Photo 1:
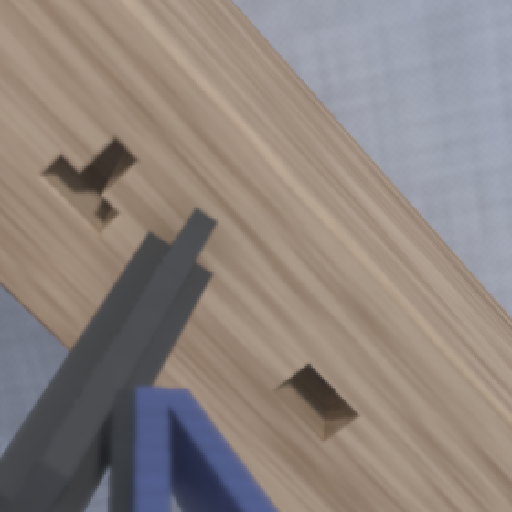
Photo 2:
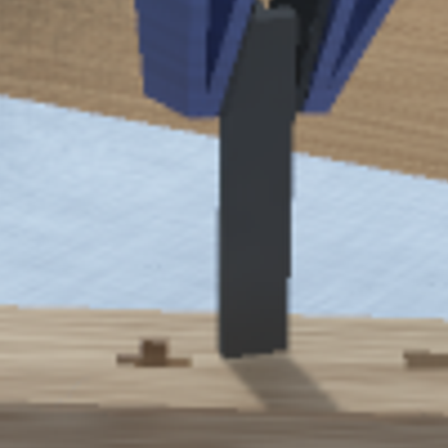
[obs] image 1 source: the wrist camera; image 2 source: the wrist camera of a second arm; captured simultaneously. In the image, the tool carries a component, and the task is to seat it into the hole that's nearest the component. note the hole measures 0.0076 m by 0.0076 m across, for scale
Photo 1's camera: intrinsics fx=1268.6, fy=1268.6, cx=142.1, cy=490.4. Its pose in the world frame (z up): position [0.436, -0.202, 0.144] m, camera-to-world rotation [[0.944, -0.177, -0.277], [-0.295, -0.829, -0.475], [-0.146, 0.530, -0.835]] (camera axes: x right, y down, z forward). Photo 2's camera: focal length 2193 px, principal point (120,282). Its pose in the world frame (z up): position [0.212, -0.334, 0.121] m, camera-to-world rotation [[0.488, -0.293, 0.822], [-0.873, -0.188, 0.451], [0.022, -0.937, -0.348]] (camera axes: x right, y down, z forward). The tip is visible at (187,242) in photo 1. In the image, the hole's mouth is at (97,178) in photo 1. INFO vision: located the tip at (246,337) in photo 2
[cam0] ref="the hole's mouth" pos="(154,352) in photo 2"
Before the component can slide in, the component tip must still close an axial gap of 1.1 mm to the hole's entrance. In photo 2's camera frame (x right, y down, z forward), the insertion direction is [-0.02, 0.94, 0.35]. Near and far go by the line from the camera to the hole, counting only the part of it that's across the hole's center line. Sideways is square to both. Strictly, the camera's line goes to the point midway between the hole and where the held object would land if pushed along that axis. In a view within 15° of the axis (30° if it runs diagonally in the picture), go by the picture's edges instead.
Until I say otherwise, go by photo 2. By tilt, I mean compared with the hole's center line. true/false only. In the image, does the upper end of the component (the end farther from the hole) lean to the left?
true

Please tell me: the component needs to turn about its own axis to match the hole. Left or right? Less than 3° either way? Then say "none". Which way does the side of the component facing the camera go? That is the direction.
Left

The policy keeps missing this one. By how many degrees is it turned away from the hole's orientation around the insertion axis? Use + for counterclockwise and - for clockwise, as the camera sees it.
14.9°

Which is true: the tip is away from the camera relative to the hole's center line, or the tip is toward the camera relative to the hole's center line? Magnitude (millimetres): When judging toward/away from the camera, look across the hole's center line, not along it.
2.5 mm away

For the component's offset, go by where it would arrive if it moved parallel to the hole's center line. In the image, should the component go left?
Yes

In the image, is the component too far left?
No

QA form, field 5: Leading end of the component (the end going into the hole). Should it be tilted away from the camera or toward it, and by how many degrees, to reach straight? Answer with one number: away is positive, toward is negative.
-11.1°

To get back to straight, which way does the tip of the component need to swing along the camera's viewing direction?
Toward the camera
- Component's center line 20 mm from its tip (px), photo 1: (120,356)
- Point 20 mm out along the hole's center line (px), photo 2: (160,174)
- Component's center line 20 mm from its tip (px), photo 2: (249,175)
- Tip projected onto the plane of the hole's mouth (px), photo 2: (245,346)
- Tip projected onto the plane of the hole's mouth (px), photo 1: (189,238)
